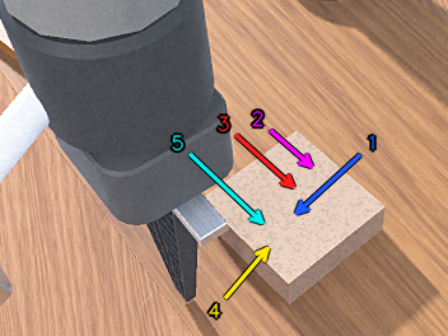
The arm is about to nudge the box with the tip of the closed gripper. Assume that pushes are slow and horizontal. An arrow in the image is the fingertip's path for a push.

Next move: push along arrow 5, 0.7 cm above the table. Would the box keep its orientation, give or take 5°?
No.
